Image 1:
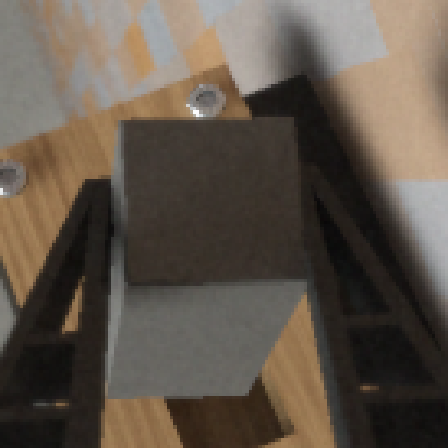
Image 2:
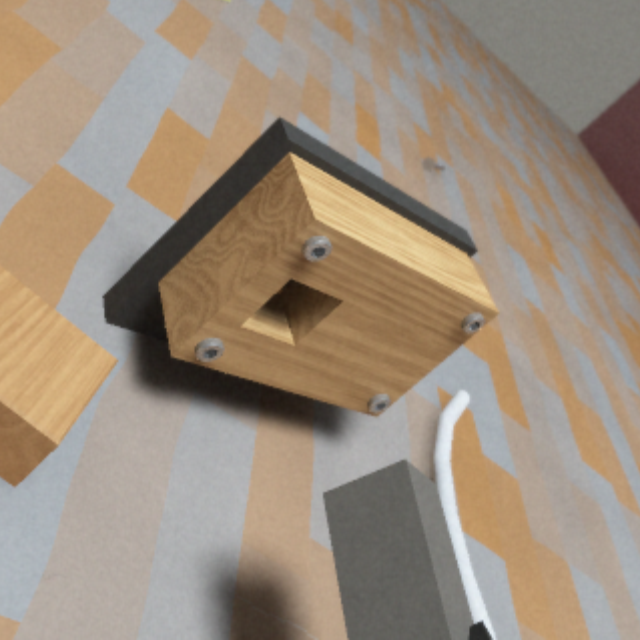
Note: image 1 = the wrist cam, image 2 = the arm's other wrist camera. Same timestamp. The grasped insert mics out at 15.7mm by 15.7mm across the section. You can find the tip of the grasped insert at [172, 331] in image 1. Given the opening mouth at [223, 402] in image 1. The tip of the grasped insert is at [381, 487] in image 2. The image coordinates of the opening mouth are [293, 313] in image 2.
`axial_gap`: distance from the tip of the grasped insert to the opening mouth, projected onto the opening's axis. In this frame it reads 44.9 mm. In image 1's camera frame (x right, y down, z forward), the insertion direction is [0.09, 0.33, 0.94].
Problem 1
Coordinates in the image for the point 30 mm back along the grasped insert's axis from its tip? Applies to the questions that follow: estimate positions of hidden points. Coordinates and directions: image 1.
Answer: [200, 237]

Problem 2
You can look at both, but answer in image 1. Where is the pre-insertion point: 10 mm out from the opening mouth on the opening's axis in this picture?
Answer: [223, 388]

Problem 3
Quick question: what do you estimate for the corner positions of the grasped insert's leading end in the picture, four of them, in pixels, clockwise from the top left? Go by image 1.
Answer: [101, 268], [235, 265], [245, 396], [106, 399]

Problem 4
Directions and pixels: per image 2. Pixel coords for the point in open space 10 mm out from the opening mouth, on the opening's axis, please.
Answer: [304, 349]

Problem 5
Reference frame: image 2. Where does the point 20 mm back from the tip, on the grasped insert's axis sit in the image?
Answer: [408, 608]

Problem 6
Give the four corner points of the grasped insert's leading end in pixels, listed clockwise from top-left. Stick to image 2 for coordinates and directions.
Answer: [322, 492], [405, 457], [436, 483], [358, 515]

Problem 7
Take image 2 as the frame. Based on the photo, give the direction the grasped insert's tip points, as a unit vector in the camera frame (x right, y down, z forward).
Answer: [-0.26, -0.71, 0.66]

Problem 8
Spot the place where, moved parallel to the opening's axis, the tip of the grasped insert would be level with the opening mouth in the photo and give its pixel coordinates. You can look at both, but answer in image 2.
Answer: [315, 299]

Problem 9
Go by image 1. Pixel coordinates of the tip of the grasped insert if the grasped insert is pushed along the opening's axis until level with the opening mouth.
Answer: [185, 406]

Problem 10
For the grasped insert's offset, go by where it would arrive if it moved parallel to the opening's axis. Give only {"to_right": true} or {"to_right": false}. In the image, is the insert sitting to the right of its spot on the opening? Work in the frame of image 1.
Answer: {"to_right": false}

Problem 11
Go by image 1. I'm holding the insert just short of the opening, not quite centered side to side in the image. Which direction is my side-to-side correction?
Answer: Rightward.

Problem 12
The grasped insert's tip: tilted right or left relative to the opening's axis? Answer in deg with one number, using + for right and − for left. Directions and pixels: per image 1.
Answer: -7

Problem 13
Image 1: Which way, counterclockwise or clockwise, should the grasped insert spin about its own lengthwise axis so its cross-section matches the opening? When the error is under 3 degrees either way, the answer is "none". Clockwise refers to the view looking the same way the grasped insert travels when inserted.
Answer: counterclockwise

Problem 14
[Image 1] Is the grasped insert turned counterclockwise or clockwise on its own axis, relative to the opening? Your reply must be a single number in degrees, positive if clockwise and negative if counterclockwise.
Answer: +19

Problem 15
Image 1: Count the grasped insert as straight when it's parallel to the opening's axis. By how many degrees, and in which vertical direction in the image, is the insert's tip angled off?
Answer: 3° down

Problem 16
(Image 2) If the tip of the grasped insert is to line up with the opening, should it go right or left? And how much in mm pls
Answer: left, 5.3 mm

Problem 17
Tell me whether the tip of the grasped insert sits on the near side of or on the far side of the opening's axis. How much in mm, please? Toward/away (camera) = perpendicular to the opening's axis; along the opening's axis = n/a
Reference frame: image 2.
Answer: near side, 1.8 mm
